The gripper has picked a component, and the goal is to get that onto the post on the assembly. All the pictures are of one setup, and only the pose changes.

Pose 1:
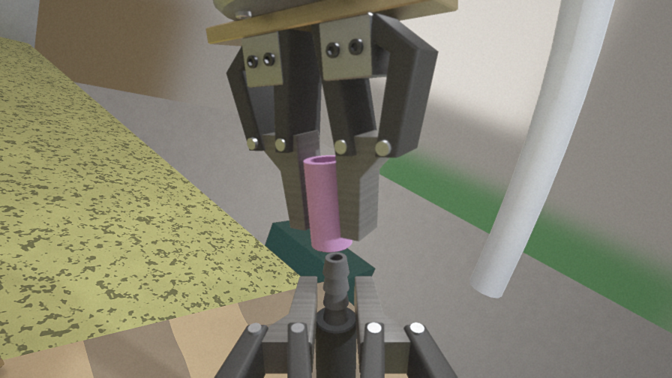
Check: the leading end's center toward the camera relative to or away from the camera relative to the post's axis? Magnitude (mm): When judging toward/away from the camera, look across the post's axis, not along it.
toward, 0.1 mm

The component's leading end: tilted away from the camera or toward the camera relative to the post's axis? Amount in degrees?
toward, 2°
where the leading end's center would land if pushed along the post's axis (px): (331, 257)

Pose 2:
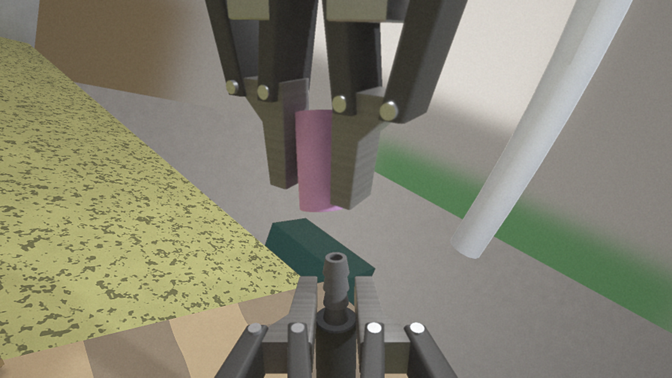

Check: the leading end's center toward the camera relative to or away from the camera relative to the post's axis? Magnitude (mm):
toward, 8.2 mm

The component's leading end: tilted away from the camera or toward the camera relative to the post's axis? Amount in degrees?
toward, 12°
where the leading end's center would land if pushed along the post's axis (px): (322, 268)

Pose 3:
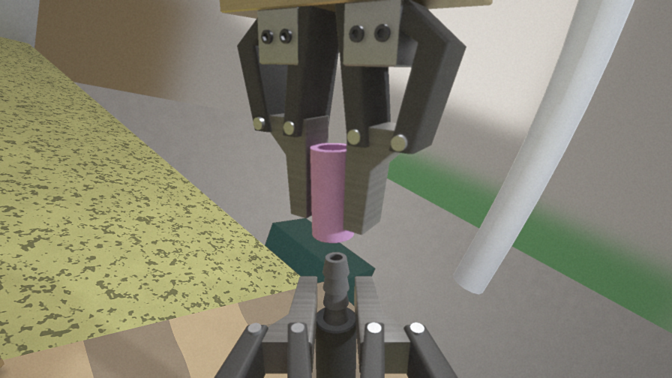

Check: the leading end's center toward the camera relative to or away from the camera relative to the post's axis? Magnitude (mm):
toward, 2.0 mm

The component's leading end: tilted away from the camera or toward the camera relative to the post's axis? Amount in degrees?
0°
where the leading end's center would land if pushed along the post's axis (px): (333, 259)

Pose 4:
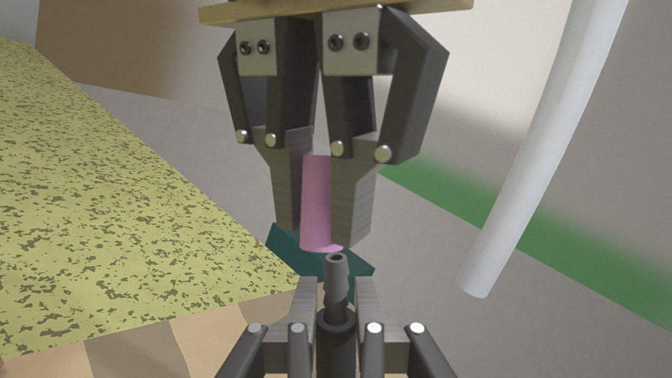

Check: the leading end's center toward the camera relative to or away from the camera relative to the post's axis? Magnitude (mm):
toward, 8.6 mm

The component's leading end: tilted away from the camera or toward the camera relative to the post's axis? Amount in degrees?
toward, 14°
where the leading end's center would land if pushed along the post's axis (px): (321, 268)

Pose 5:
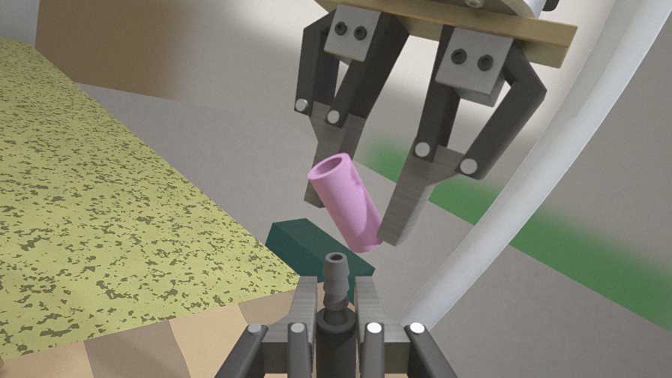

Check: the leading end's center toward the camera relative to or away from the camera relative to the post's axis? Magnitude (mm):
toward, 2.4 mm

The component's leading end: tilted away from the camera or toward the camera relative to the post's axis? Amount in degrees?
away, 9°
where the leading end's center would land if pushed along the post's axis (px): (367, 261)

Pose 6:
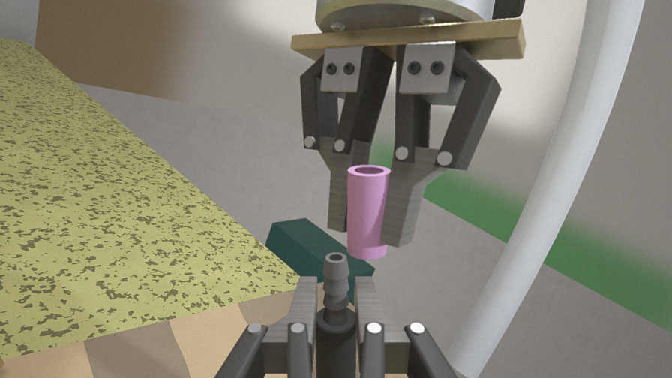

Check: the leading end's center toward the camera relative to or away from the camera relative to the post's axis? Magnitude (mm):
away, 3.8 mm

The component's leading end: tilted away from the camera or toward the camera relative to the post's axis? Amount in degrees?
0°
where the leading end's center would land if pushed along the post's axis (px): (366, 253)

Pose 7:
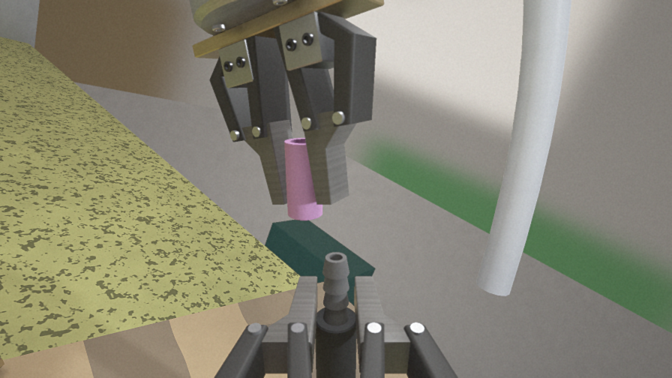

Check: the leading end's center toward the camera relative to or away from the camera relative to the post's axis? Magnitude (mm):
away, 26.0 mm

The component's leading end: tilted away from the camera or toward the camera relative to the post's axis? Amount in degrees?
0°
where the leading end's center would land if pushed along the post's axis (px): (305, 230)

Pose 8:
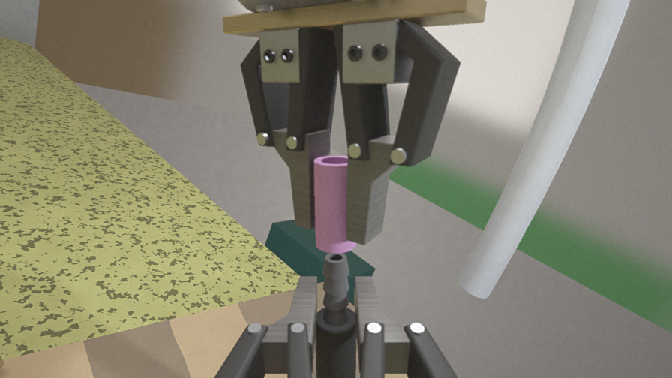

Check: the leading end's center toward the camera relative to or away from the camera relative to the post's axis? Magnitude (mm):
0.0 mm

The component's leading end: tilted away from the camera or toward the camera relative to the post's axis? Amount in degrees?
0°
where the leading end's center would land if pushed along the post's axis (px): (335, 257)
